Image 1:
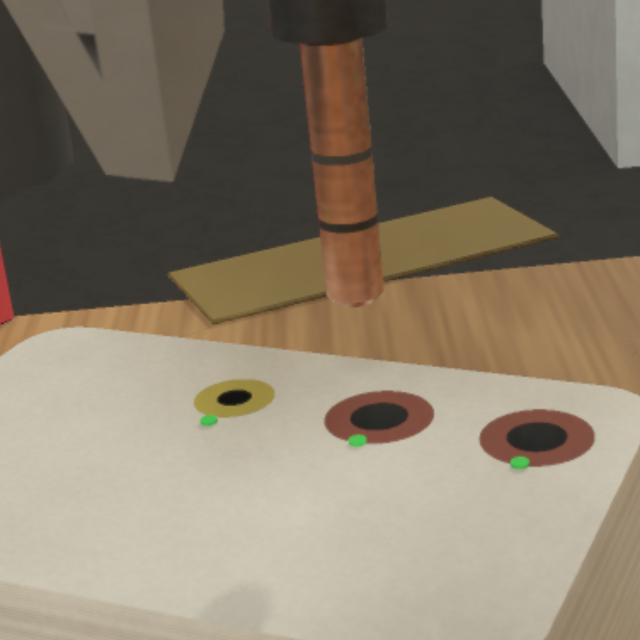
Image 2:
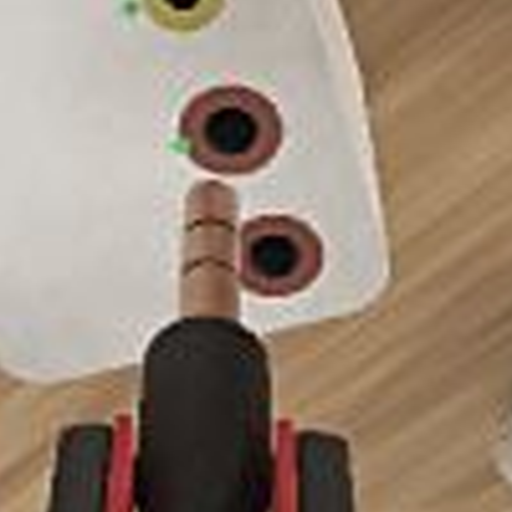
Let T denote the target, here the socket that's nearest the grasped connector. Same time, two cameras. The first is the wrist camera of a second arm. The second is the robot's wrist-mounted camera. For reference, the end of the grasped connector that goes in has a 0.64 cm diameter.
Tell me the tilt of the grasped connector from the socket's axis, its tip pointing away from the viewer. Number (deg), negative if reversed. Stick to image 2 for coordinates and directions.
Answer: 0
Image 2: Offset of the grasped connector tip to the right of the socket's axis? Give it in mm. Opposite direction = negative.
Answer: -2.0
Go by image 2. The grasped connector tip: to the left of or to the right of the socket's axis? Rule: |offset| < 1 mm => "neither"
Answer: Left
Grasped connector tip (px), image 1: (356, 298)
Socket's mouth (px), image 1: (379, 416)
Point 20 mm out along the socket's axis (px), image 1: (364, 255)
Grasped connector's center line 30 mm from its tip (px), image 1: (329, 29)
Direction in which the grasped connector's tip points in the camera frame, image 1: [0.07, 0.92, 0.39]
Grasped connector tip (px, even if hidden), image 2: (212, 198)
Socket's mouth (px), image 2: (230, 131)
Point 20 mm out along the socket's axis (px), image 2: (229, 221)
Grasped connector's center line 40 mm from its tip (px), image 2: (203, 437)
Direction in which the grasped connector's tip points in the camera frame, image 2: [0.05, -0.50, 0.86]
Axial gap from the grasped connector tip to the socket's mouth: 15.5 mm
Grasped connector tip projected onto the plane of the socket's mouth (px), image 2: (214, 130)
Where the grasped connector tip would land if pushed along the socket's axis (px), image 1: (367, 423)
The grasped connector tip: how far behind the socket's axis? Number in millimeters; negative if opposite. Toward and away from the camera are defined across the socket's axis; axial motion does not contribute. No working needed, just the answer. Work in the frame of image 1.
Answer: -1.4
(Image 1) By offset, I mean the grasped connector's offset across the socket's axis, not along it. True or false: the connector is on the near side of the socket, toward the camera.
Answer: True
